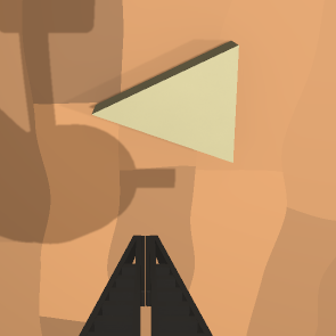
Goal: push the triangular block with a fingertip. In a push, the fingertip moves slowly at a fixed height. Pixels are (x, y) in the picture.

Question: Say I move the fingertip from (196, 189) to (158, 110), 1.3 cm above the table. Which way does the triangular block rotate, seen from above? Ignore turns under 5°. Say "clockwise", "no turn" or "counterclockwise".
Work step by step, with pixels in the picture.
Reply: In the picture, it goes mostly up.
The center of mass is at (185, 105).
The push's line passes left of the center of mass.
Pushing up, left of the center of mass, turns it clockwise.
Answer: clockwise
